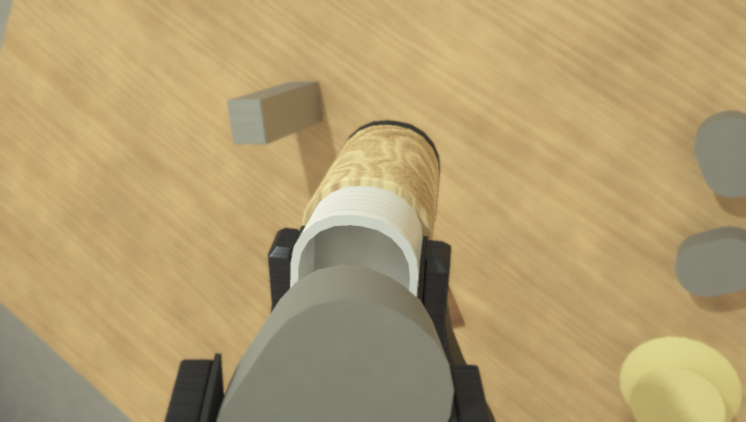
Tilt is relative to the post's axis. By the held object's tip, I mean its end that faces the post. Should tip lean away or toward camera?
toward

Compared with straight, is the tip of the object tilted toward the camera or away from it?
The tip is tilted 11.5° away from the camera.

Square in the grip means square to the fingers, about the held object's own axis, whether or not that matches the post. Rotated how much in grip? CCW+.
-31.1°

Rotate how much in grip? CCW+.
+31.1°

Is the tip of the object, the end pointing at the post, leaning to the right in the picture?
No

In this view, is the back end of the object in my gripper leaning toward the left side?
No

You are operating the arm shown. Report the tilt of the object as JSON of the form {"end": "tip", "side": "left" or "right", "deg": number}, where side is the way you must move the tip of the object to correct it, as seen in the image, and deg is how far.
{"end": "tip", "side": "right", "deg": 6.5}

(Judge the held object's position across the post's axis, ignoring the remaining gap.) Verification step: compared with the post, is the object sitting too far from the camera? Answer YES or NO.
YES

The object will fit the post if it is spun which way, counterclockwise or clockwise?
counterclockwise

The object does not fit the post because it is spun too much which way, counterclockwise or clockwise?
clockwise
